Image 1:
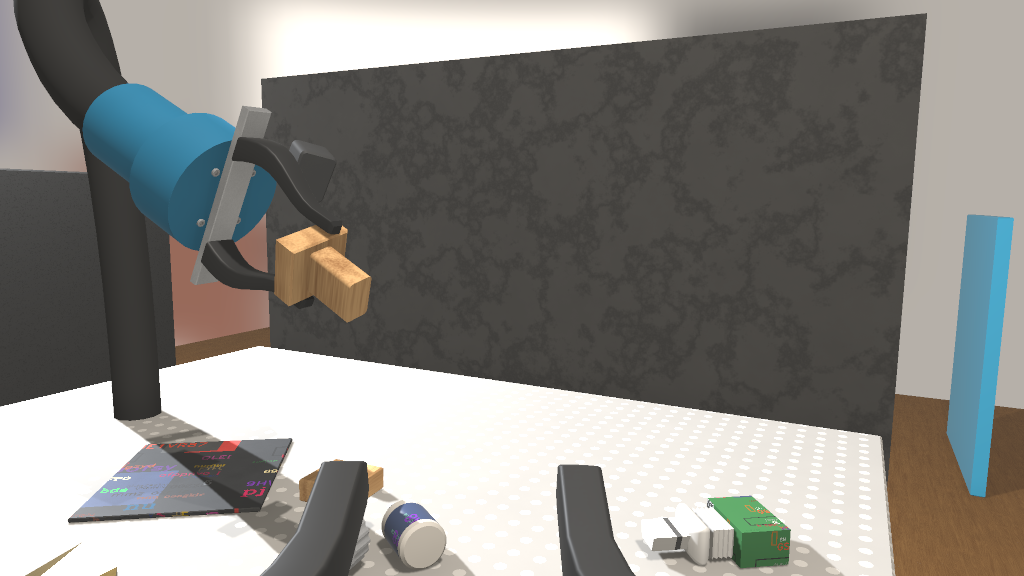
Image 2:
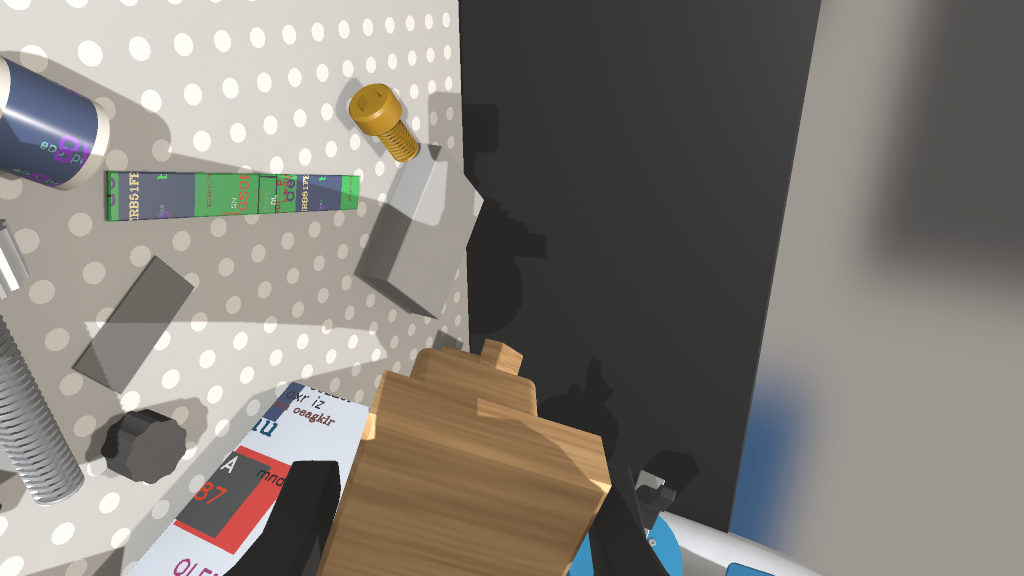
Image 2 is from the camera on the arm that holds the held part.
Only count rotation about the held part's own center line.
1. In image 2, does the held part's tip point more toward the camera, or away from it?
Away
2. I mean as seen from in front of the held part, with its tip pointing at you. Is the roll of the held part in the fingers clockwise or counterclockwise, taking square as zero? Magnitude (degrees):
Counterclockwise, 18.6 deg
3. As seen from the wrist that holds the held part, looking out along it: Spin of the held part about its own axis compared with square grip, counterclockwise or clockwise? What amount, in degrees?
Clockwise, 18.6 deg
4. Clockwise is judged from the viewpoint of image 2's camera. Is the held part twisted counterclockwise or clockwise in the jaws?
Clockwise
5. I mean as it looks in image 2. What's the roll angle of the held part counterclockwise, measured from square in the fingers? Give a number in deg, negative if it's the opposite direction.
-18.6
